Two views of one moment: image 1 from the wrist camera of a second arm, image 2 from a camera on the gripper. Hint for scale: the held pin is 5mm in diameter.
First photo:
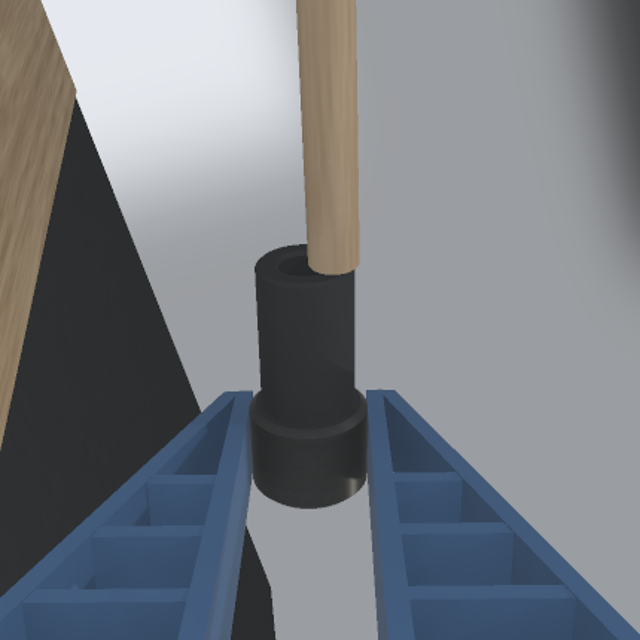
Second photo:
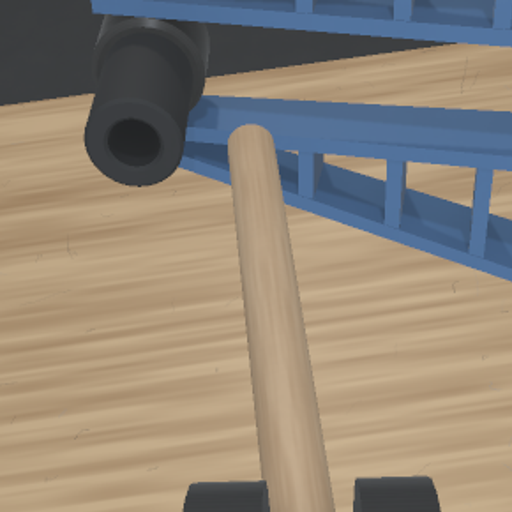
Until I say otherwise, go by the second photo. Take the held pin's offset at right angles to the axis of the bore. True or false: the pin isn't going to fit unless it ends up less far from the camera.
False
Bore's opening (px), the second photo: (133, 145)
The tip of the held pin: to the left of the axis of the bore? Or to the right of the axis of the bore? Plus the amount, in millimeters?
12.5 mm right
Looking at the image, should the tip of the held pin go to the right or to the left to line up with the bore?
Left
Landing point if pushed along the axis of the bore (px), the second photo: (252, 118)
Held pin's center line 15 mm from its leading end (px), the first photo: (329, 113)
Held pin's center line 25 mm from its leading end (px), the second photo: (269, 283)
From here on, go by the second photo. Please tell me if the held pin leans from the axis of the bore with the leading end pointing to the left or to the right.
Left
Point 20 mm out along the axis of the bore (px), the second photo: (113, 243)
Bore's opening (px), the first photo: (304, 263)
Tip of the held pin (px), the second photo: (250, 145)
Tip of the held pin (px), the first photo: (333, 261)
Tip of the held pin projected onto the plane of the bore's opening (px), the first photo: (334, 319)
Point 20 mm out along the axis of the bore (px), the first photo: (300, 80)
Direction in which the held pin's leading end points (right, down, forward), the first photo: [0.03, 0.80, 0.60]
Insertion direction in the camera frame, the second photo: [-0.05, -0.67, 0.74]
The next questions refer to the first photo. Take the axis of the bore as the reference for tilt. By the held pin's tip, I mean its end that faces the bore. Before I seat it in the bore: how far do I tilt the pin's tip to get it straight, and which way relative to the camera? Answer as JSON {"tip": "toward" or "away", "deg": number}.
{"tip": "toward", "deg": 5}
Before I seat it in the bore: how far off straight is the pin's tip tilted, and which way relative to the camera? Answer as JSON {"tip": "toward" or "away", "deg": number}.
{"tip": "away", "deg": 5}
